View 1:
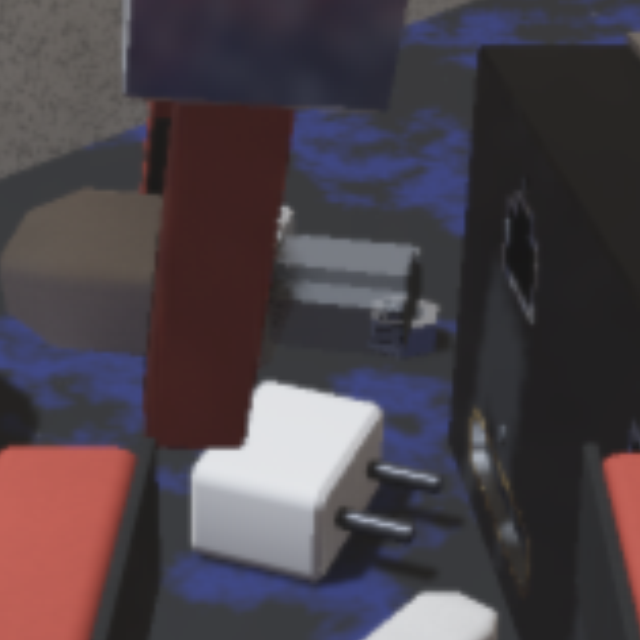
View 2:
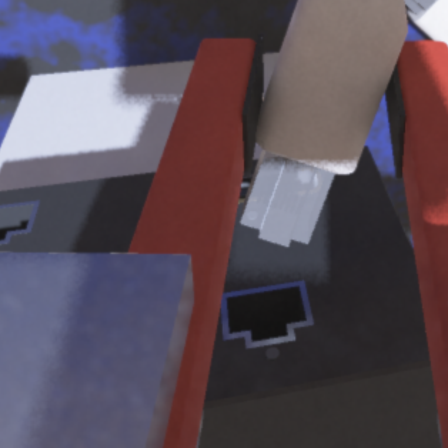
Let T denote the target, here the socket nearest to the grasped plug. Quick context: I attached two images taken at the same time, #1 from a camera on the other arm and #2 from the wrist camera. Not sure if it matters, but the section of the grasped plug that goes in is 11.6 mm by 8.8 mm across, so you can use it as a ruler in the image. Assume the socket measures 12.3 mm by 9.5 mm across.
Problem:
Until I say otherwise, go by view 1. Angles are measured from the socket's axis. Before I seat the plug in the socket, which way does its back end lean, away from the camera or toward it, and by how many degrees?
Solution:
Away from the camera, by 19 degrees.
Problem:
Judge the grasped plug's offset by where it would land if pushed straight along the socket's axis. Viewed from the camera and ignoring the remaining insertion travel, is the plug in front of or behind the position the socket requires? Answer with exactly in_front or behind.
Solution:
behind
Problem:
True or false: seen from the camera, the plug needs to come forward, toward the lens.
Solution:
True
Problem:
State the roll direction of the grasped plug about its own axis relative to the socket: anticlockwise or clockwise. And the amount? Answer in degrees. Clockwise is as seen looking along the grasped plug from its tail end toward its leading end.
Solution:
12° clockwise
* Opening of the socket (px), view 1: (520, 257)
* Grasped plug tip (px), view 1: (412, 301)
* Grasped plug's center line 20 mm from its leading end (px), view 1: (237, 283)
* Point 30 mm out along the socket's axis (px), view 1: (244, 264)
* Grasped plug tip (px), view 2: (274, 222)
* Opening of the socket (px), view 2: (265, 309)
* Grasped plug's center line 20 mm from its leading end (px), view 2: (313, 117)
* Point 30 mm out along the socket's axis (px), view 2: (260, 149)
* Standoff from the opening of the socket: 11.1 mm
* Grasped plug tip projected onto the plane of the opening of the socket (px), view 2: (276, 276)
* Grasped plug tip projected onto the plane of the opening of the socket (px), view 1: (510, 298)
